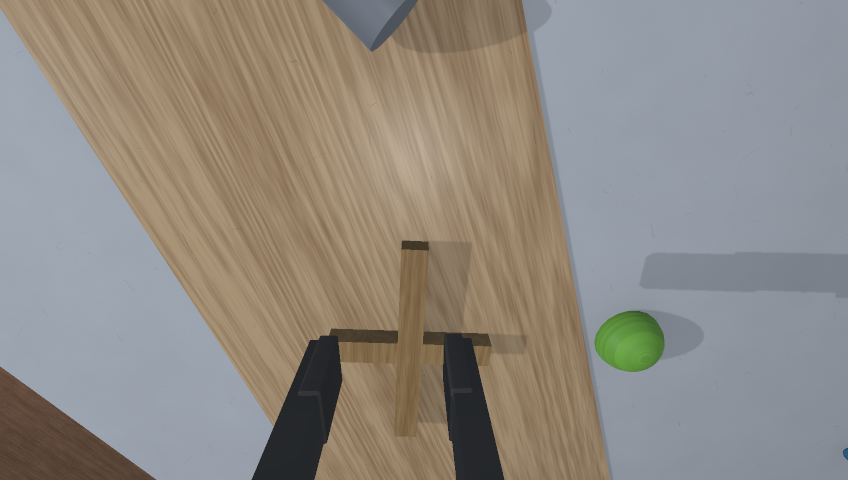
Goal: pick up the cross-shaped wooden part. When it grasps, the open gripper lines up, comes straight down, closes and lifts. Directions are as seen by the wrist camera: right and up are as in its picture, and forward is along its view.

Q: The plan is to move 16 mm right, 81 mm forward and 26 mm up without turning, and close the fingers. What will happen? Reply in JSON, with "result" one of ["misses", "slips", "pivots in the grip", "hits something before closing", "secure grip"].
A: {"result": "secure grip"}
